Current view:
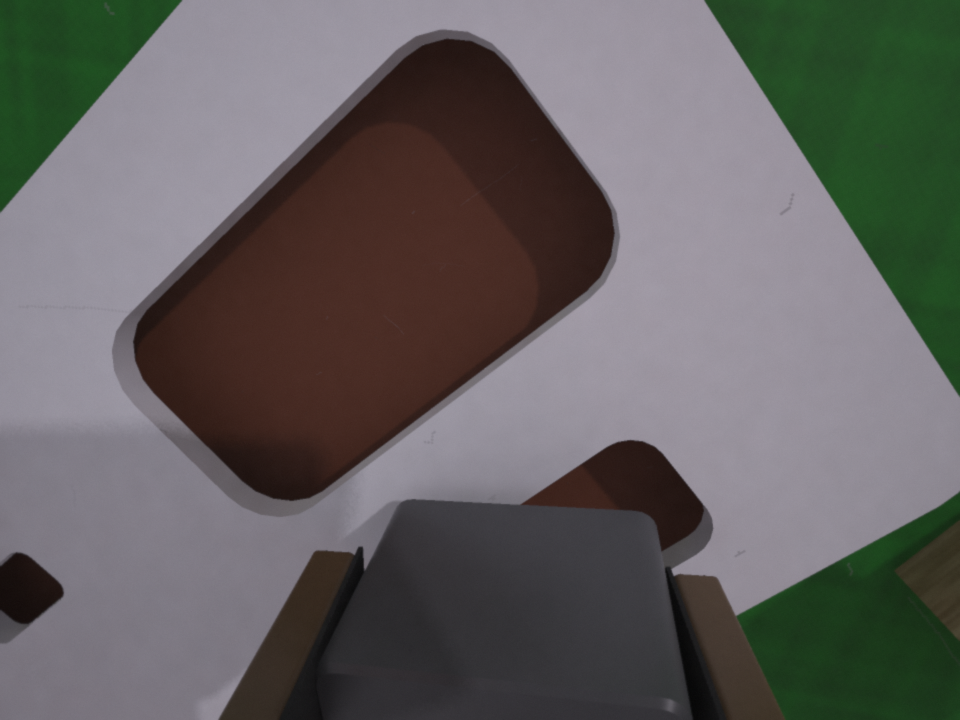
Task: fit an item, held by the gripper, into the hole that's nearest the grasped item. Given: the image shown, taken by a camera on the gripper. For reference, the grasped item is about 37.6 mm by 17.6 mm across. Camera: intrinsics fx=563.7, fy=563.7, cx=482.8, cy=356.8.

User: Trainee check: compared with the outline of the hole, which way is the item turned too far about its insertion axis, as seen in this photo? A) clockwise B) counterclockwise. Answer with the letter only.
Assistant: A
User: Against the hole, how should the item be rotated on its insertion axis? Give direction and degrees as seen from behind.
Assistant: Anticlockwise 37°
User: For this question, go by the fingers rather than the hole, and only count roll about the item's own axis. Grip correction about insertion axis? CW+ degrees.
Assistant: +4°
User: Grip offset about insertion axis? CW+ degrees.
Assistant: -4°
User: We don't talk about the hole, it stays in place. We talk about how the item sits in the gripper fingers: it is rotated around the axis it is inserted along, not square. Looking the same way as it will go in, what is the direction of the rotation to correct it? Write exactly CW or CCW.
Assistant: CW
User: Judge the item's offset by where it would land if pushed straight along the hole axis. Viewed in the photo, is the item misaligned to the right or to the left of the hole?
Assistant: Left
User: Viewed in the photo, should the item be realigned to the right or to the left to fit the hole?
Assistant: Right
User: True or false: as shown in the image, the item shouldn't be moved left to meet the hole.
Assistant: True
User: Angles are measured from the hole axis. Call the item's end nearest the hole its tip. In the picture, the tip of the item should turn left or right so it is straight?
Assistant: left
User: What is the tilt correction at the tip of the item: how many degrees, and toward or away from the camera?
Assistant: 4° away from the camera
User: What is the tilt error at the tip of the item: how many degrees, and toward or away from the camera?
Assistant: 4° toward the camera
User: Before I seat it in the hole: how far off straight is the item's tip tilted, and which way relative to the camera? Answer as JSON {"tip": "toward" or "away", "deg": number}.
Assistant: {"tip": "toward", "deg": 4}
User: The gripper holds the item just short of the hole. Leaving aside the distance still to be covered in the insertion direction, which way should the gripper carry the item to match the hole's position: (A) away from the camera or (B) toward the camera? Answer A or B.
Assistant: A
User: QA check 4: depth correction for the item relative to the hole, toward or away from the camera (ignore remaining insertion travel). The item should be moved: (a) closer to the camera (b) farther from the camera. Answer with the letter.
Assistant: b
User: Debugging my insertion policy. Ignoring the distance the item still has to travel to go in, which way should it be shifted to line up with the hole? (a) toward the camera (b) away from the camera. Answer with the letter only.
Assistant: b
